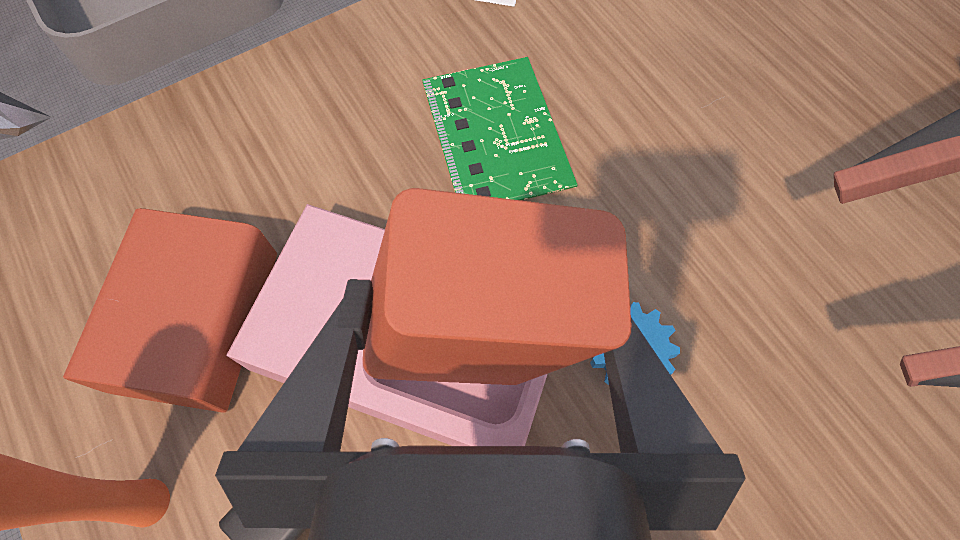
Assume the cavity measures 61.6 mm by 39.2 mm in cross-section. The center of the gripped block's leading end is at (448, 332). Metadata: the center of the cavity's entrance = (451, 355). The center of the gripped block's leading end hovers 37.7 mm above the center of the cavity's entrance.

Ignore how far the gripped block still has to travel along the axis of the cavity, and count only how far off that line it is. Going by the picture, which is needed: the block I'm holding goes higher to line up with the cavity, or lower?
higher
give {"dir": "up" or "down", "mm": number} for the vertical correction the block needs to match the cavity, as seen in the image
{"dir": "up", "mm": 1.9}
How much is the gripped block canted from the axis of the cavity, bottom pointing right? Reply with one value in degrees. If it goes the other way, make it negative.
-14.1
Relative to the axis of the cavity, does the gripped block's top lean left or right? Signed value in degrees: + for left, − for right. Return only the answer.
-14.1
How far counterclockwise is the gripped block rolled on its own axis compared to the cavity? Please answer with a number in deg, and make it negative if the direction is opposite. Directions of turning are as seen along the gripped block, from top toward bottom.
19.3
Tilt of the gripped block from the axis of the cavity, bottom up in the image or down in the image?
Up
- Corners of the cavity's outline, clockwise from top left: (399, 287), (540, 335), (509, 429), (360, 375)
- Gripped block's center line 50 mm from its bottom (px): (486, 295)
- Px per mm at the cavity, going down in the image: 2.5
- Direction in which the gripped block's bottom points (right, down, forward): [-0.24, 0.29, 0.93]
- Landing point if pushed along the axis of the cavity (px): (453, 360)
